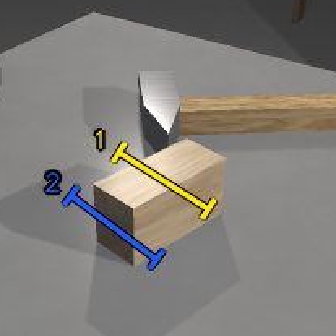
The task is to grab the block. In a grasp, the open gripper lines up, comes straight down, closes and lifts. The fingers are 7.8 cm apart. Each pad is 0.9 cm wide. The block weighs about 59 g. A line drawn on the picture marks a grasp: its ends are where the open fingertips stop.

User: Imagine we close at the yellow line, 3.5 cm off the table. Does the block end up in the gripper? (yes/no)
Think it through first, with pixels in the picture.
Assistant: Open fingertips: (119, 152) and (208, 209)
Way in: clear.
The fingers overlap it by 0.5 cm from their tips.
Width at the pads: 3.2 cm
Once gripped, the pads press on it head-on.
Weight: about 59 g
Center of mass: (161, 199), 0.1 cm horizontally from the middle of where it's gripped
The pads can hold that.
Answer: yes
